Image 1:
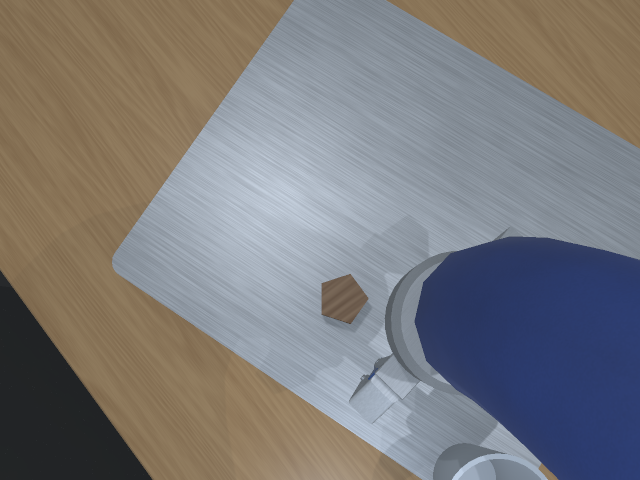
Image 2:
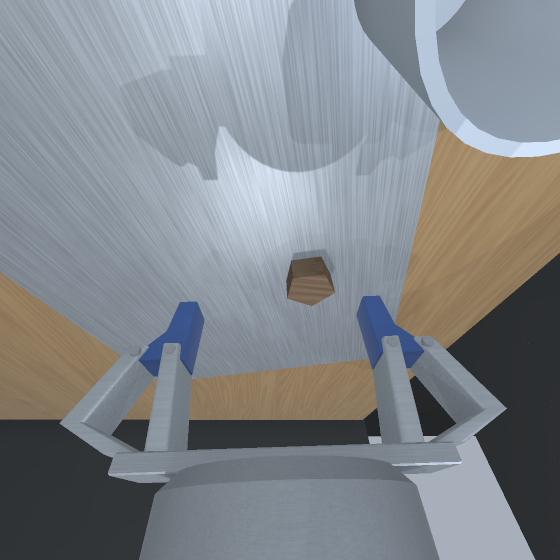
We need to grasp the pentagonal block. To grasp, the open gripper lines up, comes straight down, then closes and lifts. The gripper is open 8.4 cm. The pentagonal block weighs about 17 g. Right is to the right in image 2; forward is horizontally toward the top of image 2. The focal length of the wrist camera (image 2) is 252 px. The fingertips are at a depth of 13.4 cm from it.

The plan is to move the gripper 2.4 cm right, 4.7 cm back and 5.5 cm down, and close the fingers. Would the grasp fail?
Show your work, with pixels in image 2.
Open fingertips: [257, 290] and [359, 287]
Their height above the table: 3.2 cm
Way in: clear.
Between the pads: nothing. They close 0.9 cm short of it.
Answer: Yes

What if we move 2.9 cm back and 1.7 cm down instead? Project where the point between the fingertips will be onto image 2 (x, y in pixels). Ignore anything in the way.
[279, 314]

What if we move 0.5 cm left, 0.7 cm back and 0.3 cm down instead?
[271, 311]
